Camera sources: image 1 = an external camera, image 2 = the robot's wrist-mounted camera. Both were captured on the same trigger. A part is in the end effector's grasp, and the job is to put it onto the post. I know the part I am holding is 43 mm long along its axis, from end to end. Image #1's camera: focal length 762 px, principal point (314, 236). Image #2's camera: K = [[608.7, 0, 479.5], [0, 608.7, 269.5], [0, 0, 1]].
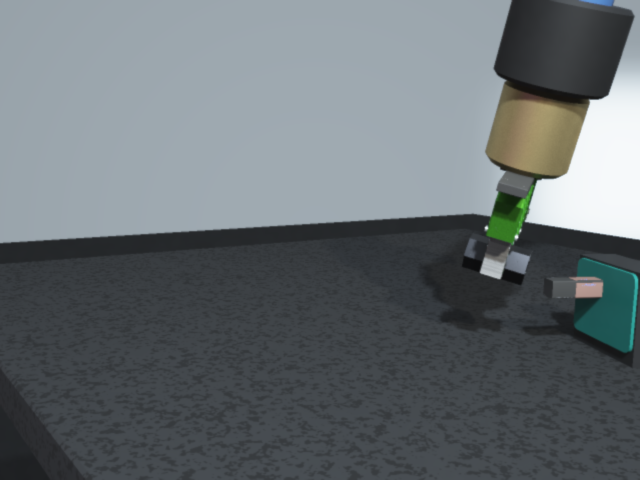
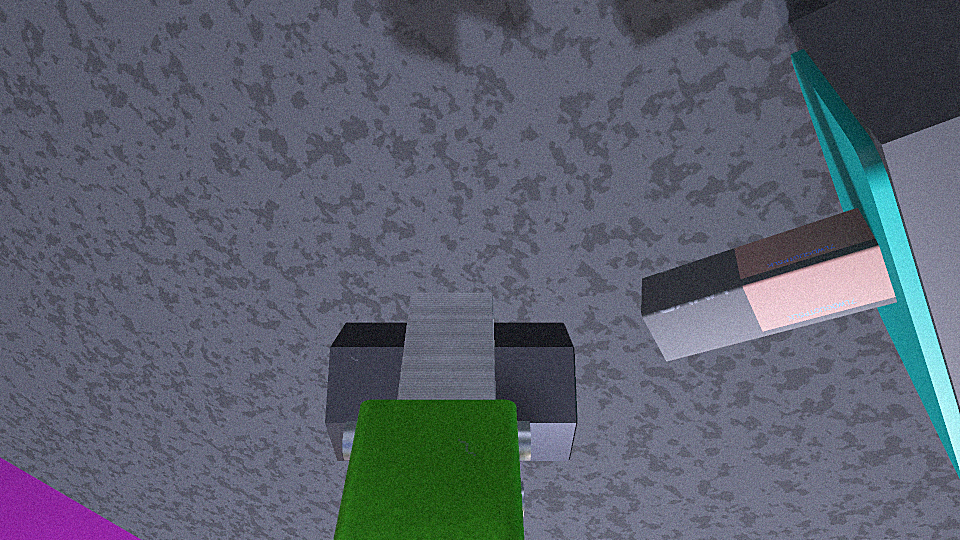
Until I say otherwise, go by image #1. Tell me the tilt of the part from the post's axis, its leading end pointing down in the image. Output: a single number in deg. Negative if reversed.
+19
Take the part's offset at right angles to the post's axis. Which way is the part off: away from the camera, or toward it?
toward
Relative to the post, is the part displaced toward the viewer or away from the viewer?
Toward the viewer
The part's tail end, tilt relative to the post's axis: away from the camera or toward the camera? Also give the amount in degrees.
28° away
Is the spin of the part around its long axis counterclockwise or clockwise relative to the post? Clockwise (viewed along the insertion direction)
clockwise
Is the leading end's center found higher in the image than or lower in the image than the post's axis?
higher
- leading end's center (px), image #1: (526, 268)
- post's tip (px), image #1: (548, 288)
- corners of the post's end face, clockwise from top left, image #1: (544, 277), (553, 281), (552, 298), (543, 294)
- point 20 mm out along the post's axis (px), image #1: (522, 288)
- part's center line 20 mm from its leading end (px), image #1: (499, 259)
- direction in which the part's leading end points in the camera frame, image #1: [0.91, 0.30, -0.28]
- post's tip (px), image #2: (654, 319)
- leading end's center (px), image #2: (567, 389)
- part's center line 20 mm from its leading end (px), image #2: (462, 389)
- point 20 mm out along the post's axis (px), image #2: (564, 345)
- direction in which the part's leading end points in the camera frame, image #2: [1.00, 0.00, 0.00]
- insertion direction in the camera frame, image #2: [0.83, -0.32, -0.46]
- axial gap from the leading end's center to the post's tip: 17.2 mm
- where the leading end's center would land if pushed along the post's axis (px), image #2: (653, 367)
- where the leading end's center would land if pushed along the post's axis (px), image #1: (549, 267)
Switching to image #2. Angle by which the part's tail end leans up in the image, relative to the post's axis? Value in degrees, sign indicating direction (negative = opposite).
+15
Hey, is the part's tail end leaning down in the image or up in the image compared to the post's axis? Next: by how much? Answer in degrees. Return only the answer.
15° up
